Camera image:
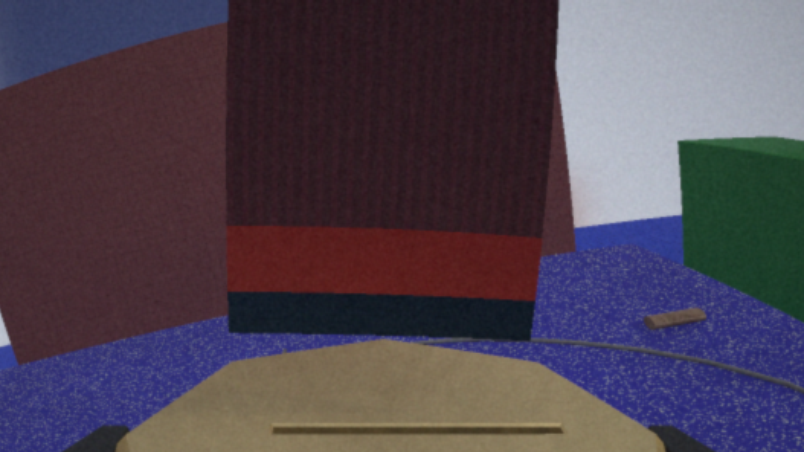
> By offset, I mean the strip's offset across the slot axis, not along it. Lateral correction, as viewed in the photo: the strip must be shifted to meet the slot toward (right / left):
Right

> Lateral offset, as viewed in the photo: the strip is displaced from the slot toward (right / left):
Left

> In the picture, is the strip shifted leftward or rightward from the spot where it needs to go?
It's shifted leftward.

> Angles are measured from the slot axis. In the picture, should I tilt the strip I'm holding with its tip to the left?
No

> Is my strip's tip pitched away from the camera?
No.

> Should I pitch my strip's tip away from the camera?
Yes.
